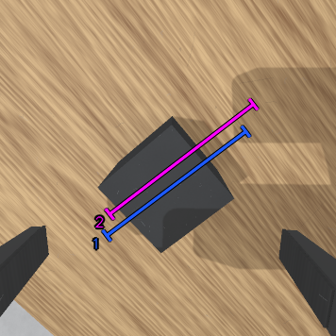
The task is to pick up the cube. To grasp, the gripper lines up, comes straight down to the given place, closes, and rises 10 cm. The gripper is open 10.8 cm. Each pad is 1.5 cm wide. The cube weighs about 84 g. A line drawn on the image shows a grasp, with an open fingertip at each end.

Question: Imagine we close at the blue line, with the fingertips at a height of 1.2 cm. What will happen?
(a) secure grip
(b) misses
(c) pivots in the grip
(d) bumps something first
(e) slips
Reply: a
